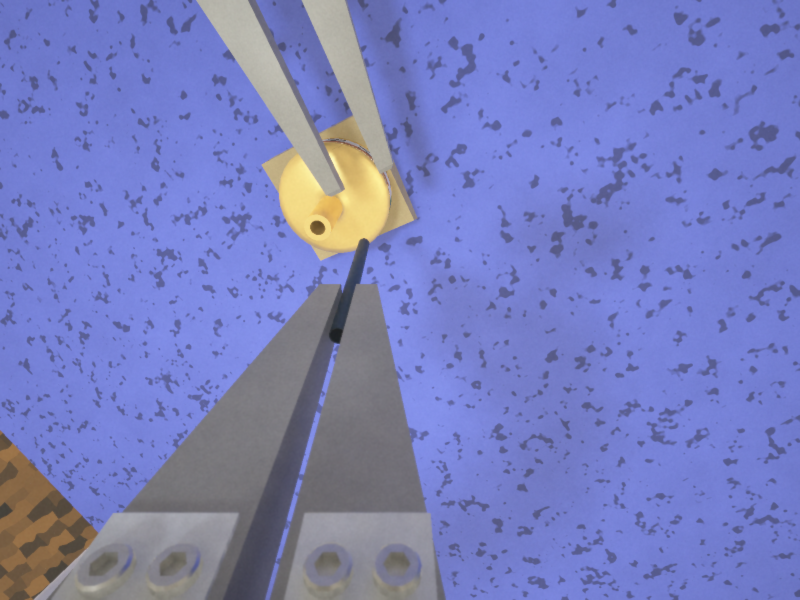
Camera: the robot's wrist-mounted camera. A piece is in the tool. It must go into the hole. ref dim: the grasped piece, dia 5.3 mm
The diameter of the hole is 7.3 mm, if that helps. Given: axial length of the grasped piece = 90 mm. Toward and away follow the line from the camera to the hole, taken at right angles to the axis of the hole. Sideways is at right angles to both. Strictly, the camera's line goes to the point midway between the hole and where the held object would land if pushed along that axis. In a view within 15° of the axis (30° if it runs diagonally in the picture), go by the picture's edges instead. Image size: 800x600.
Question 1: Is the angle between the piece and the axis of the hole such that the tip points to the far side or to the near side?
far side
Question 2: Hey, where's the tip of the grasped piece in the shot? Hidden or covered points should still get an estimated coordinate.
(363, 243)
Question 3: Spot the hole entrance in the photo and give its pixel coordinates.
(317, 227)
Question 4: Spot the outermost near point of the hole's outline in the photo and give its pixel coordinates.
(320, 221)
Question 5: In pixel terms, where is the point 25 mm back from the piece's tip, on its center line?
(359, 260)
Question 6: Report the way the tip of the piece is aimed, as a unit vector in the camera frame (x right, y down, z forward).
[0.00, -0.41, 0.91]
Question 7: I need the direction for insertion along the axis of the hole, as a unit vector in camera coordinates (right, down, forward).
[0.05, -0.51, 0.86]
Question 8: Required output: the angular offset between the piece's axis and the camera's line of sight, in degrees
17
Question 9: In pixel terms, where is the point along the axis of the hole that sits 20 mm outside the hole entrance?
(307, 244)
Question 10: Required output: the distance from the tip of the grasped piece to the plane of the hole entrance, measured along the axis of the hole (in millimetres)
0.5
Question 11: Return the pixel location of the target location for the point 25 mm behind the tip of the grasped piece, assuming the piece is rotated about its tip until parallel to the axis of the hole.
(356, 266)
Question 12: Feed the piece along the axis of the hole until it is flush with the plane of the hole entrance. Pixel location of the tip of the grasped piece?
(364, 243)
